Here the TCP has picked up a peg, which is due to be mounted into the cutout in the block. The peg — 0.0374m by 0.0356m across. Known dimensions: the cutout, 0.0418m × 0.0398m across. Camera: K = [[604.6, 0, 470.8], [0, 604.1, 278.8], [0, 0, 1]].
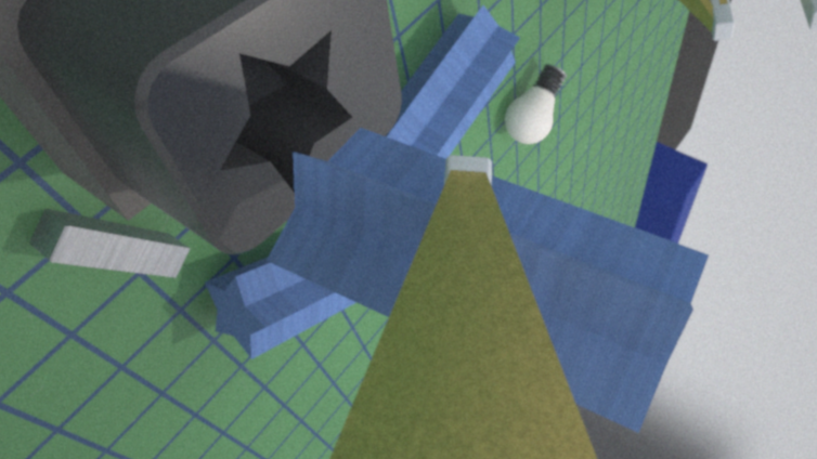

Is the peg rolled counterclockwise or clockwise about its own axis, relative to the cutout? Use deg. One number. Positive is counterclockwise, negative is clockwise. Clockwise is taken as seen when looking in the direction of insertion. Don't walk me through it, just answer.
-8
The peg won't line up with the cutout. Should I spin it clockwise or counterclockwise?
Spin it 8° counterclockwise.
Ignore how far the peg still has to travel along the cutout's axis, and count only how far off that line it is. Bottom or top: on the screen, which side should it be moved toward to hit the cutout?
top
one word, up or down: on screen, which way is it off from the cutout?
down
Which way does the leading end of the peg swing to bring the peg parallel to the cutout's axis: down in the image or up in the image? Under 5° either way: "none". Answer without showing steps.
up
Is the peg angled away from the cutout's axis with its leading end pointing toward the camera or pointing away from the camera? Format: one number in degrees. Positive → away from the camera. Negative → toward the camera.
-5
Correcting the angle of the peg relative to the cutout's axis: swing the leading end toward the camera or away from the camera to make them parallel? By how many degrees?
away, 5°
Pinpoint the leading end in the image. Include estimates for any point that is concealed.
(324, 206)
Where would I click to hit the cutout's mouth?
(291, 115)
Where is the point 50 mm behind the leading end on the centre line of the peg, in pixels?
(526, 290)
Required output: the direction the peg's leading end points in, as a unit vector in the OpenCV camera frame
[-0.89, -0.37, 0.28]
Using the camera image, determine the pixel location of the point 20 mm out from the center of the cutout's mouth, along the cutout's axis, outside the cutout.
(353, 149)
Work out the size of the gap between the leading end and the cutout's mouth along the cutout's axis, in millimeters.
20.6 mm
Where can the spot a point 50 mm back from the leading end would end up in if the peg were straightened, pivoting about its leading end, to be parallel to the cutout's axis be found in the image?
(507, 315)
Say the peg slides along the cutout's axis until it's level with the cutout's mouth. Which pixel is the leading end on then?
(262, 168)
